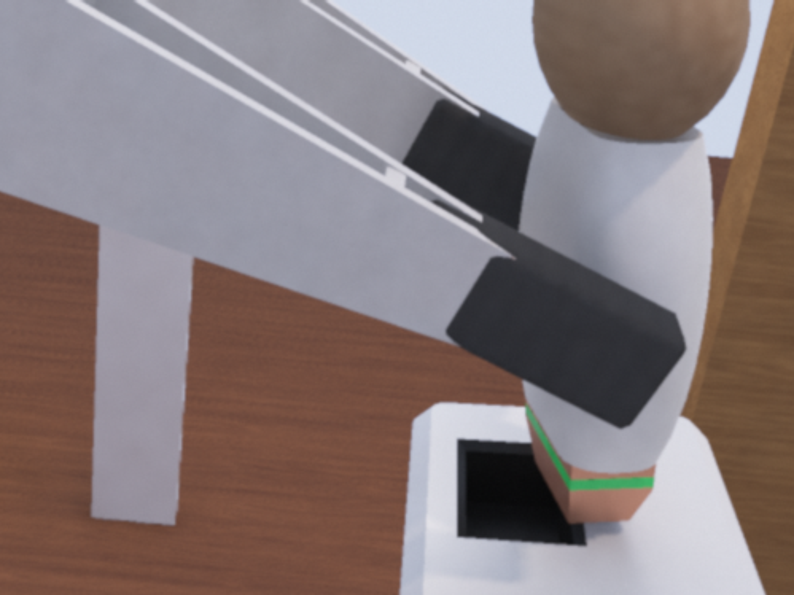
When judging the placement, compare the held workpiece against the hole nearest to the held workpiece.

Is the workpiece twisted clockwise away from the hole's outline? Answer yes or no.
No
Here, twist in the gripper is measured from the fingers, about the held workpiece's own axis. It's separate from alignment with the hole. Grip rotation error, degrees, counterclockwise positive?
+11°
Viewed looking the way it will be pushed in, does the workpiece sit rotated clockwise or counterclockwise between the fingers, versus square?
counterclockwise
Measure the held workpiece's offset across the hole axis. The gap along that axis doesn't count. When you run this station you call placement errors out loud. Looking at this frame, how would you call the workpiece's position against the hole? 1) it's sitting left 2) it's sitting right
2
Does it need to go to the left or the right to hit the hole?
left
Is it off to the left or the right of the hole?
right
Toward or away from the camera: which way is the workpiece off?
Toward the camera
